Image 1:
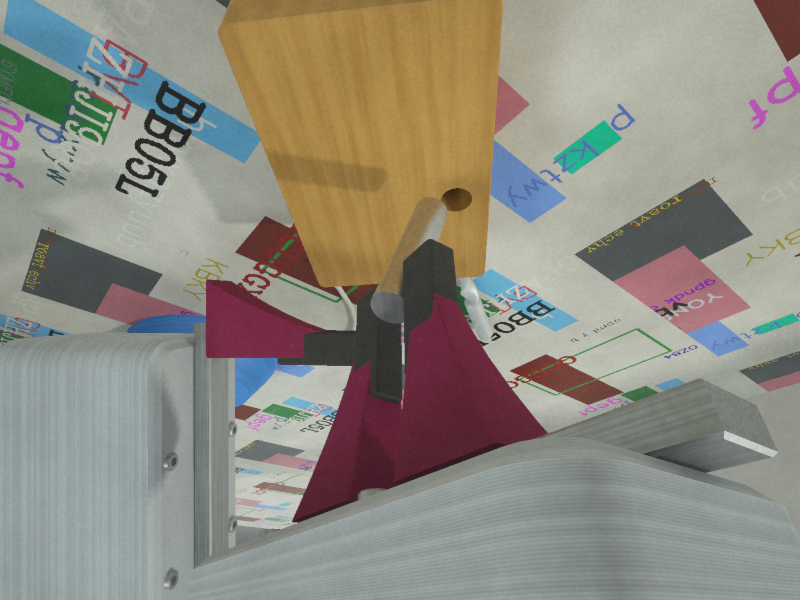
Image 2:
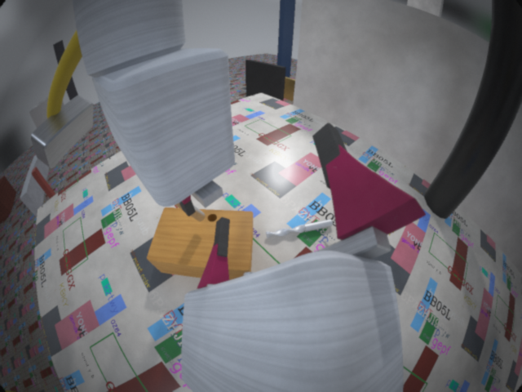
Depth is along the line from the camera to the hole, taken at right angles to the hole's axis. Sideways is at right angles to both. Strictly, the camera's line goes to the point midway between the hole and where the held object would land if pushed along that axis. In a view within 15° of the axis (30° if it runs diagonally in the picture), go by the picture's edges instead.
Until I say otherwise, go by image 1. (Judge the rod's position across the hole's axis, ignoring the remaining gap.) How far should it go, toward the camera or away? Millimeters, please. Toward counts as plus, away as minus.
-8.1 mm

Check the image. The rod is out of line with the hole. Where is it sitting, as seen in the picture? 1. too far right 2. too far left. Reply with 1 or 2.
2

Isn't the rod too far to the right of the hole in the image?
No

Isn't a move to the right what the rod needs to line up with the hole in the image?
Yes

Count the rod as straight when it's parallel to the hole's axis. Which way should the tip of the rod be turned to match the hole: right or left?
Left

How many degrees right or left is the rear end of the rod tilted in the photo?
14° left.

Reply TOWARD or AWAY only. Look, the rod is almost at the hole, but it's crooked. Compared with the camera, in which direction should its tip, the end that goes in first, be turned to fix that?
TOWARD
